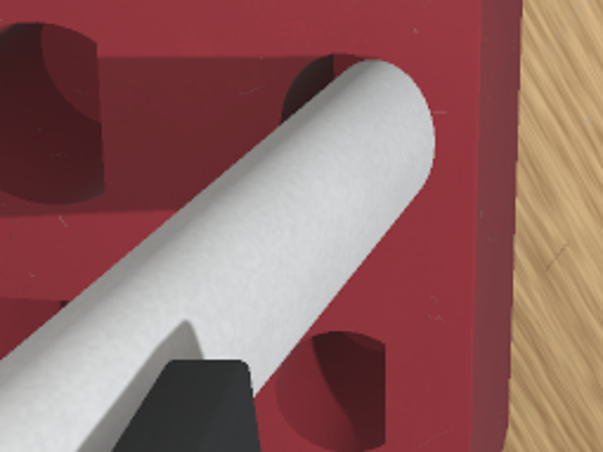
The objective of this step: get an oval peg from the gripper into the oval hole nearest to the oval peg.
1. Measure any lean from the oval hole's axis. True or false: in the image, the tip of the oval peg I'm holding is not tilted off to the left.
True
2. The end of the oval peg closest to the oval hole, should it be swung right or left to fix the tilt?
It should be swung left.
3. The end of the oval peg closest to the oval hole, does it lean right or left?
It leans right.
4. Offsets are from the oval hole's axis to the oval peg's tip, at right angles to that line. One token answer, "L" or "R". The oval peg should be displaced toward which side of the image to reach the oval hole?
L
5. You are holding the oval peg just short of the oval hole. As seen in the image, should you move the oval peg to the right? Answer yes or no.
No
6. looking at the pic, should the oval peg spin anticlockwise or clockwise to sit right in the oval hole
clockwise
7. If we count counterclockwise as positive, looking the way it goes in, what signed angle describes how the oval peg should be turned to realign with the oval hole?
-4°
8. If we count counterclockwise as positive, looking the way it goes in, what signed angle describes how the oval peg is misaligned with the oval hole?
4°
